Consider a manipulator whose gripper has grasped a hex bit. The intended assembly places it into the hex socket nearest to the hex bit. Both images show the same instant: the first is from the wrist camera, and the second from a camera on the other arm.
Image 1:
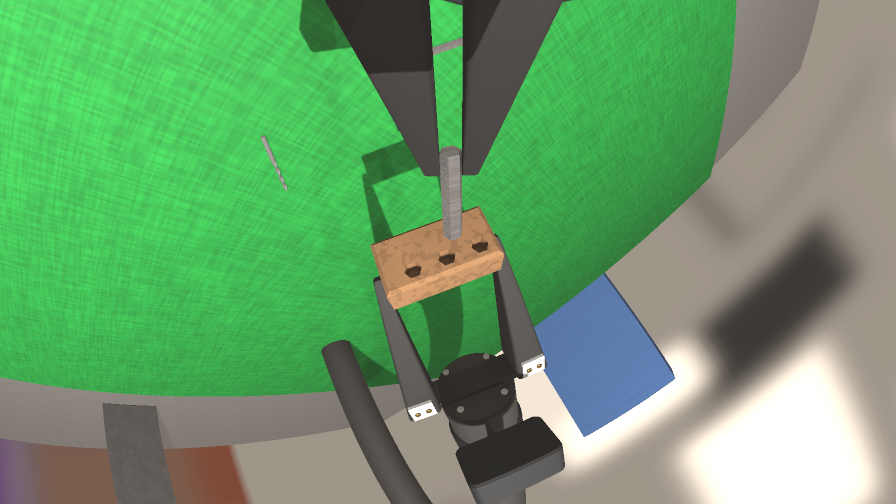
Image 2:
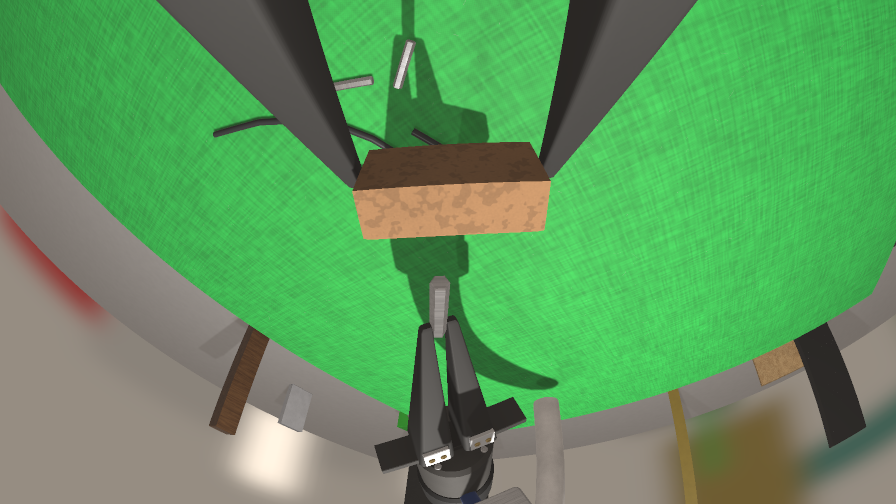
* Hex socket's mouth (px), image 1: [446, 257]
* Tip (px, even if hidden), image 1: [452, 233]
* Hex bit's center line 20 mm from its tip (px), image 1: [451, 197]
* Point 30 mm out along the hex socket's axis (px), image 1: [442, 224]
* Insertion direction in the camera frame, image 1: [0.06, 0.45, 0.89]
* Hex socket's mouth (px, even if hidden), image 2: [443, 224]
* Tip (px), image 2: [440, 282]
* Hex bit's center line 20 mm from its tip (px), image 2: [438, 309]
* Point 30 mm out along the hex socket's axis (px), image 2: [448, 286]
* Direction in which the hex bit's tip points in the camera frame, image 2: [0.03, -0.64, -0.77]
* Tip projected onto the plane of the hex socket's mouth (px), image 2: [435, 230]
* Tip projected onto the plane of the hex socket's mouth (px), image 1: [454, 259]

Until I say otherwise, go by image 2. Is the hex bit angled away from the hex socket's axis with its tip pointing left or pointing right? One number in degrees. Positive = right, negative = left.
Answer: 5

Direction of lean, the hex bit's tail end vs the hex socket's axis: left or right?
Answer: Left

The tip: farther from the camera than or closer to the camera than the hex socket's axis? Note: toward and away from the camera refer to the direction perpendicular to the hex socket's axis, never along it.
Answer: Closer

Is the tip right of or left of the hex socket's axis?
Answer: Left

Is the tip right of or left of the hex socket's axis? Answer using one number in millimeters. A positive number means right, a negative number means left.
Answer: -3.0

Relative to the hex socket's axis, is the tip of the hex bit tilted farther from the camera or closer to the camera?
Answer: Closer

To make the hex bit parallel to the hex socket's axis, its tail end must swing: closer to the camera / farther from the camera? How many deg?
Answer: 10° closer

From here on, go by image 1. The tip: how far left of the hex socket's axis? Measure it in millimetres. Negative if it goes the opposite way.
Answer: -3.5

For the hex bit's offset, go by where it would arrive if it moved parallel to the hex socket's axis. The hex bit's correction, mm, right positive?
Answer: -3.5 mm
